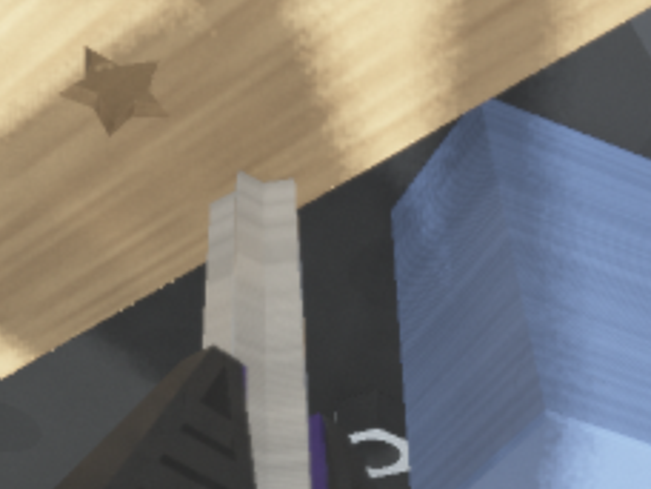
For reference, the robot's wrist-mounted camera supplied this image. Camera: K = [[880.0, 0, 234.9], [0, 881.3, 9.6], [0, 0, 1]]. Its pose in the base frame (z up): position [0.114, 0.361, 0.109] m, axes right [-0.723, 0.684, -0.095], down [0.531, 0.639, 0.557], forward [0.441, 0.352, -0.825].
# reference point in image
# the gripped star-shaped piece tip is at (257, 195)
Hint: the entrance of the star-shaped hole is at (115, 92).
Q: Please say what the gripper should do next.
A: Swing the gripped star-shaped piece's rear end 5° left, pivoting on its tip. Shift the gripped star-shaped piece 22.6 mm left and 12.0 mm towards the camera. Then slide it straight in.

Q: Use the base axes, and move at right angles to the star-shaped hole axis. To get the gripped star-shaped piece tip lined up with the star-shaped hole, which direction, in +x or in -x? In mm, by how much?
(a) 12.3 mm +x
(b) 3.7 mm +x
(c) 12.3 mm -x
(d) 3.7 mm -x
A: b

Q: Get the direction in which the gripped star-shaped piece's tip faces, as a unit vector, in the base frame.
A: [0.03, -0.08, -1.00]

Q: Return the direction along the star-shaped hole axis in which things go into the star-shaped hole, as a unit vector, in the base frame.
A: [0.00, 0.00, -1.00]

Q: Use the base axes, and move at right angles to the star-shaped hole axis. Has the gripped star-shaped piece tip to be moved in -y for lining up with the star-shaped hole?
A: yes

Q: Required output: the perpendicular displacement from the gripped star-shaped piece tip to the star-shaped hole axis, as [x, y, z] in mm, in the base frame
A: [3.7, -25.3, 0.0]

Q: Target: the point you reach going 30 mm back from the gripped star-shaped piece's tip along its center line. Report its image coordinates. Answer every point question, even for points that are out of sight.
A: (258, 391)

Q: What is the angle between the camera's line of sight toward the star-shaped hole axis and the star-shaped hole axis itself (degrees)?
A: 41°

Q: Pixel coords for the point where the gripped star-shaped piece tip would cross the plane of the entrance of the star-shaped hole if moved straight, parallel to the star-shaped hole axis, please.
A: (258, 184)

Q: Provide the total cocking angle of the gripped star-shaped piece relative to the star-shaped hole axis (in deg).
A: 5°

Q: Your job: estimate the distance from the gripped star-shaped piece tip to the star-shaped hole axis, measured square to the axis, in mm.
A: 25.6 mm
